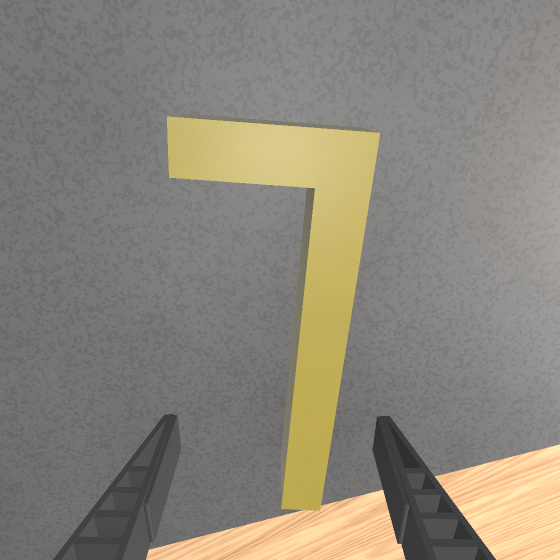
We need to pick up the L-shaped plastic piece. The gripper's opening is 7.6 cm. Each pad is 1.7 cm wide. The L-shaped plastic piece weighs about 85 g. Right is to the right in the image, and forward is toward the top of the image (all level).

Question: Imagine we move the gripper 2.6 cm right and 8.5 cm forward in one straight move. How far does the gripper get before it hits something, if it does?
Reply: All the way
